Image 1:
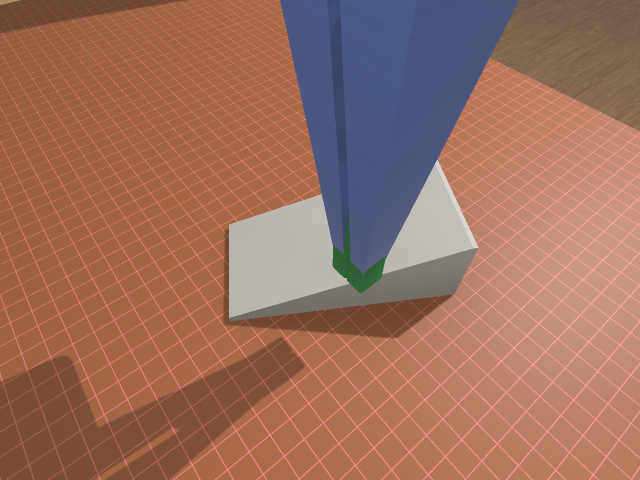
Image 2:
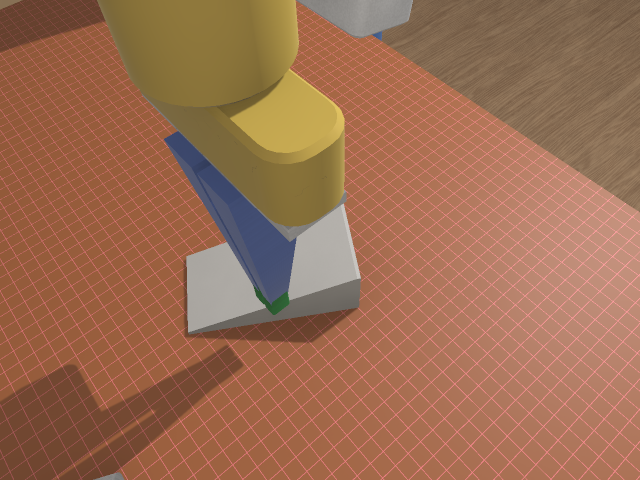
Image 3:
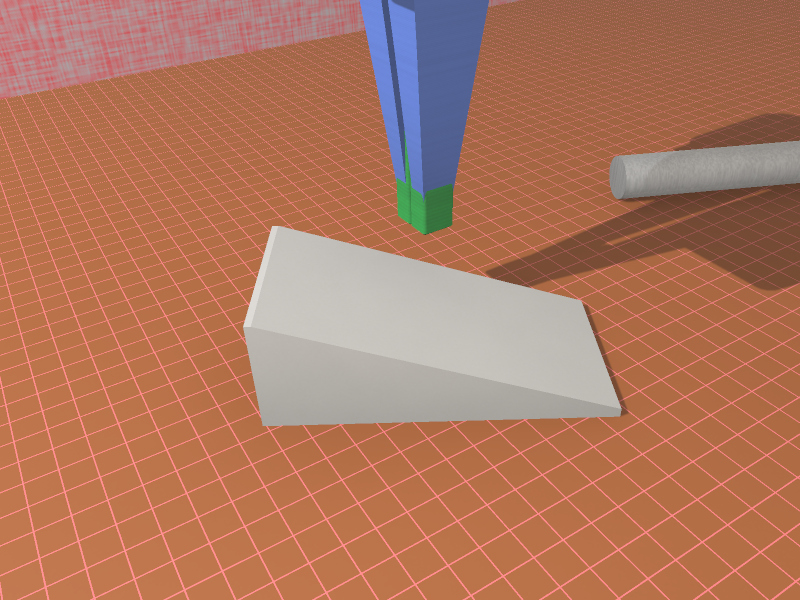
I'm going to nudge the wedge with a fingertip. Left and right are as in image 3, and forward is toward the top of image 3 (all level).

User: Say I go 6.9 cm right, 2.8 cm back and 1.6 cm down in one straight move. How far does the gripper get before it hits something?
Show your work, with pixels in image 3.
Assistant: Path of the gripper's tip: [424, 220] to [653, 306]
Height above the table: 3.4 cm to 1.8 cm
Nothing is in the way.
Answer: All the way
